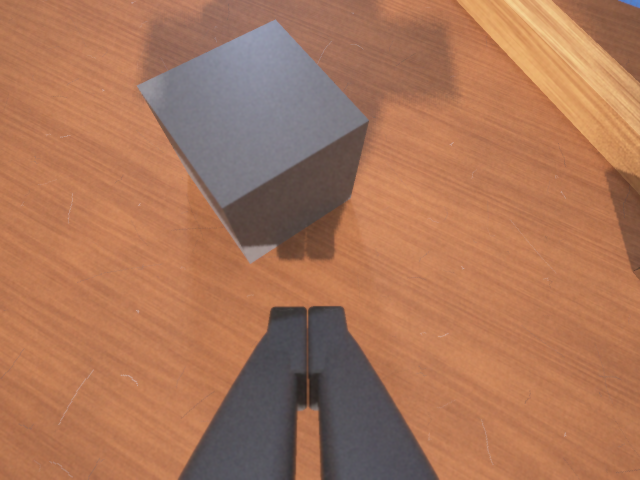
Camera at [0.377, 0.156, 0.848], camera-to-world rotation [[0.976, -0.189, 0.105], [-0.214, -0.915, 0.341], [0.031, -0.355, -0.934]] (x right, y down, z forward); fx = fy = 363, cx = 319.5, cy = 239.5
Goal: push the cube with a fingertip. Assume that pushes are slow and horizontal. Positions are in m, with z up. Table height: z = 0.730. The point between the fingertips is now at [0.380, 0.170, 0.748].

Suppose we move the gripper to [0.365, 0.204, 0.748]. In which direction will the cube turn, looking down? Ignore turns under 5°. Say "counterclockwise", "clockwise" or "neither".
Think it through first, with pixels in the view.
The push goes from [307, 323] to [235, 220].
In the view, it goes mostly up.
The center of mass is at [261, 151]. Projected to the push's height, it's at [263, 157].
The push's line passes left of the center of mass.
Pushing up, left of the center of mass, turns it clockwise.
Answer: clockwise

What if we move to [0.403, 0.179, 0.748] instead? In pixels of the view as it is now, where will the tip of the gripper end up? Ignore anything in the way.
[379, 273]

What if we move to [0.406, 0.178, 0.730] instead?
[379, 289]

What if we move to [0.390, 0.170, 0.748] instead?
[341, 315]

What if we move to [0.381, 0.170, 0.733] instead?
[308, 329]
